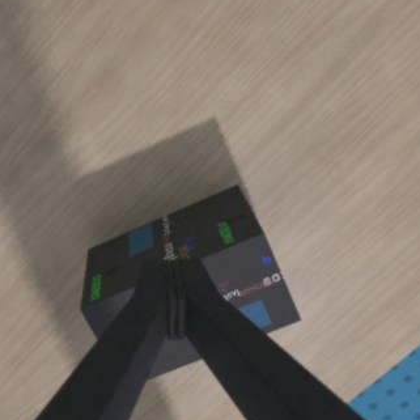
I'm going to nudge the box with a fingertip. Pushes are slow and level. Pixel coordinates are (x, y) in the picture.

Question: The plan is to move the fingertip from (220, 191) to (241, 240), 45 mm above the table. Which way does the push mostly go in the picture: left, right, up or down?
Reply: down

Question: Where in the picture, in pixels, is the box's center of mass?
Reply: (184, 281)

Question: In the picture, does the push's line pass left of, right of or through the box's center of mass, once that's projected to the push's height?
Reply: Right of it

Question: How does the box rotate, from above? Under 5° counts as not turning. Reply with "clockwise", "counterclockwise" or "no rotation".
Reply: clockwise
